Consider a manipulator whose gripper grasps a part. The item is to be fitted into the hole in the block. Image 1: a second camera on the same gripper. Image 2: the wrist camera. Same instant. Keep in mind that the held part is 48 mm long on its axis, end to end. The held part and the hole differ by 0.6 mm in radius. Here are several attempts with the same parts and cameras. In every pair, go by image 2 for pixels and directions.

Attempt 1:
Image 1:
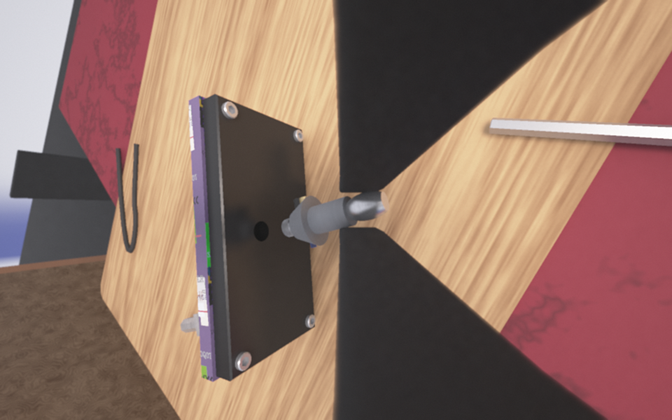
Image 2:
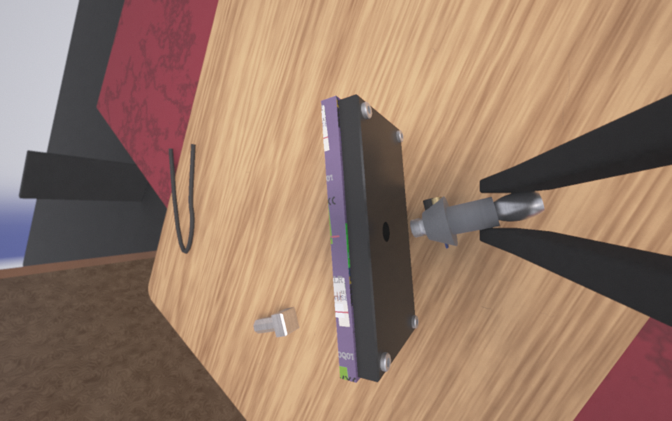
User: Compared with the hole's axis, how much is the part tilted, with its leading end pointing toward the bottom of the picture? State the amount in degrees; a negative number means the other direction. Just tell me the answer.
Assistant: 9.3

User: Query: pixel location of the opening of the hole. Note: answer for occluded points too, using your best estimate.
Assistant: [386, 231]

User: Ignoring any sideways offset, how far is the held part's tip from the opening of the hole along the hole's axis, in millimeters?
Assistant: 10.9 mm

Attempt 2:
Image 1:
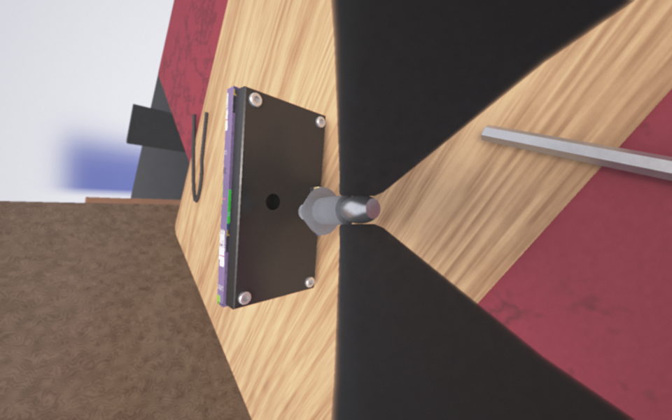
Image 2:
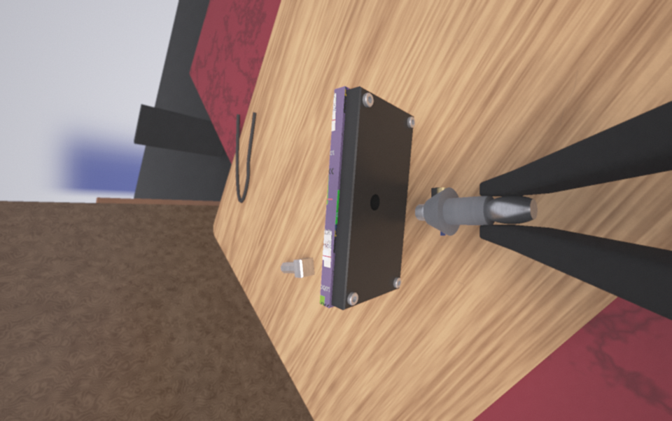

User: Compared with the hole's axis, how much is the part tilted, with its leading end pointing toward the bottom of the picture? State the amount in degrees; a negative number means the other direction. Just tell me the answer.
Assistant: 6.3

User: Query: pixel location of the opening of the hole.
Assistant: [375, 202]

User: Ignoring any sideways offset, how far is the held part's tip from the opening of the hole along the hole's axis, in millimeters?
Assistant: 25.9 mm

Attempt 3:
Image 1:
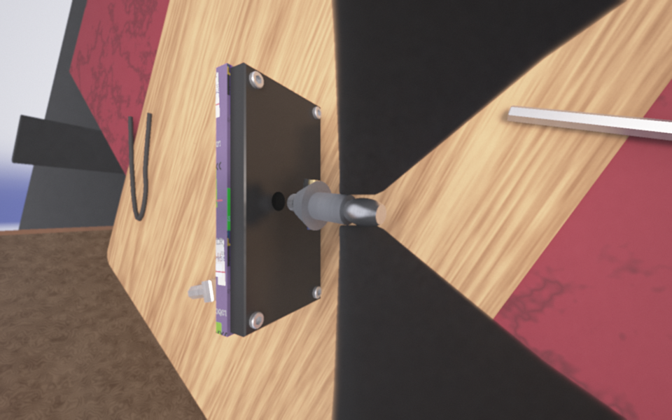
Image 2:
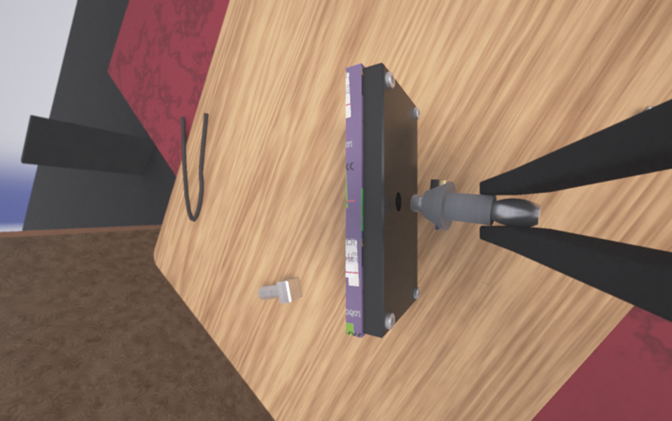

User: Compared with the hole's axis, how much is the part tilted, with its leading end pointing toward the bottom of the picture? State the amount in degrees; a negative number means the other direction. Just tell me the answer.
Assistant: -6.0

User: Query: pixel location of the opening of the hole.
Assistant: [398, 201]

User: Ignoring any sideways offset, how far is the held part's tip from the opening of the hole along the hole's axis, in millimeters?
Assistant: 6.3 mm

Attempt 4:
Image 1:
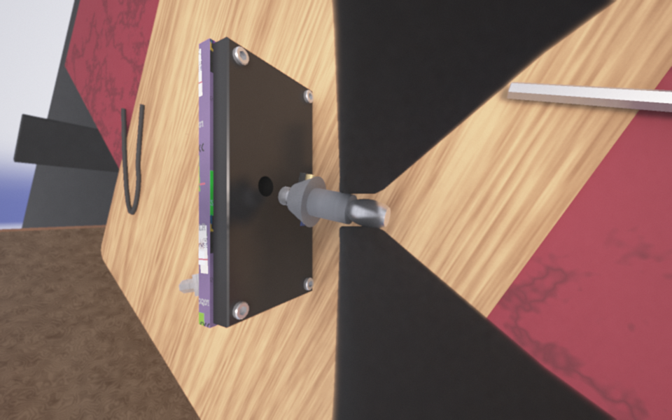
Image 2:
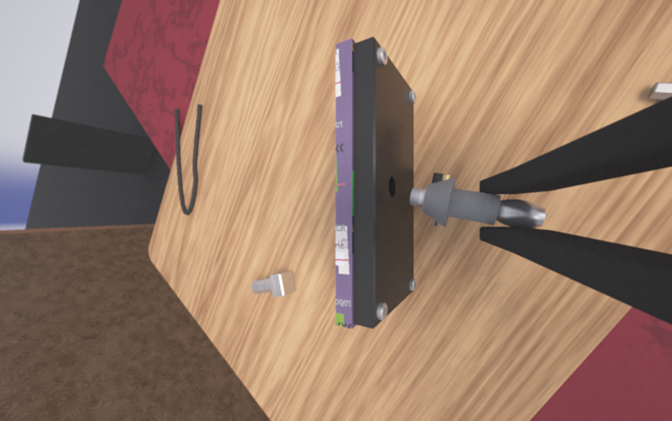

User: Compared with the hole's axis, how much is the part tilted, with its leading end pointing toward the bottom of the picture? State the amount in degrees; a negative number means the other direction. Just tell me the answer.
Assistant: -11.3

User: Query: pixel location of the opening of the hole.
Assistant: [392, 186]

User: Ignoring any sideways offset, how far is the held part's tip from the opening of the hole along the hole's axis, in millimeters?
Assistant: 8.1 mm

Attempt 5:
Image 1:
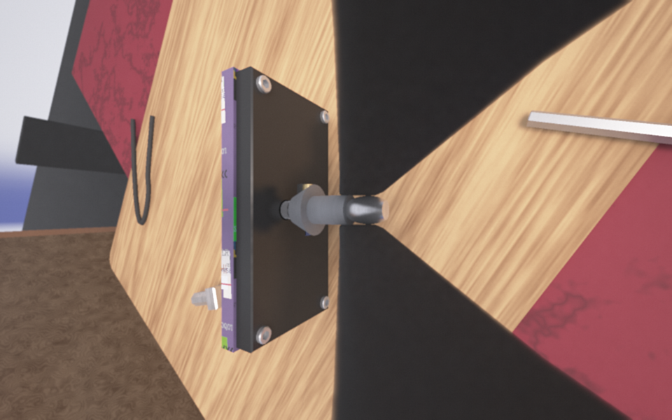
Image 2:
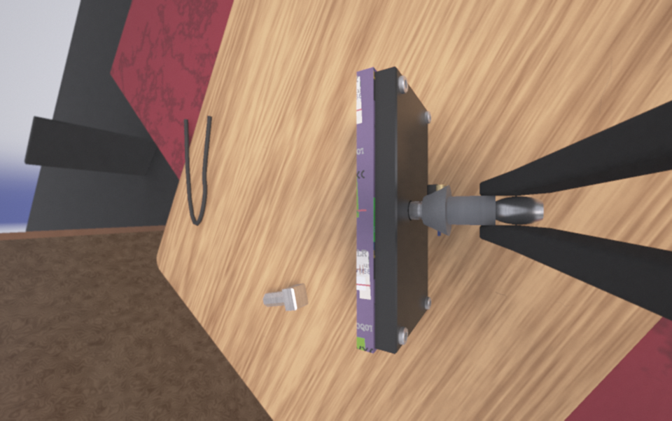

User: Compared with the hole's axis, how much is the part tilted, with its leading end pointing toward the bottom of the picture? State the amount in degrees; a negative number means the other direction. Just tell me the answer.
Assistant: 0.0

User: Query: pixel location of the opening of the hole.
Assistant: [410, 210]

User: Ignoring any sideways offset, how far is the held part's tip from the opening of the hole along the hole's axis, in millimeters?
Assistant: 0.2 mm

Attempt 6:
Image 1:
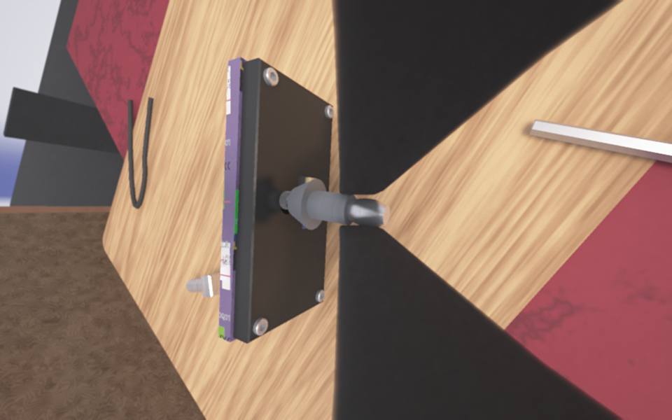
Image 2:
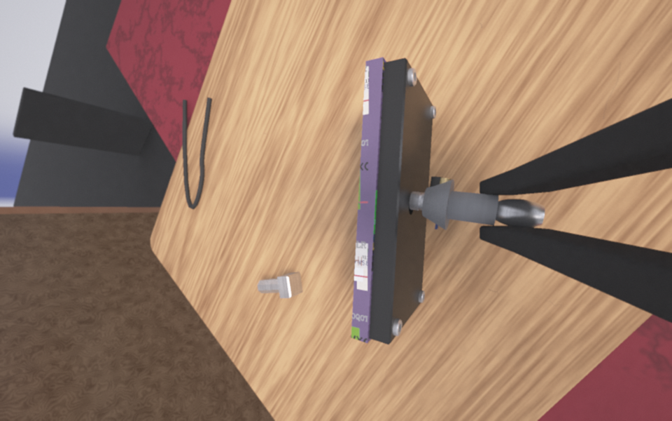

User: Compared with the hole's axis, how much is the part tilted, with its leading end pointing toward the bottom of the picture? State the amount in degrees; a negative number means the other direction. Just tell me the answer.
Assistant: -4.4

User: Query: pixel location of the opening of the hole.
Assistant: [411, 204]

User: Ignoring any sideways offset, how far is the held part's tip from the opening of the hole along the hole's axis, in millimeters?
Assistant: 0.5 mm
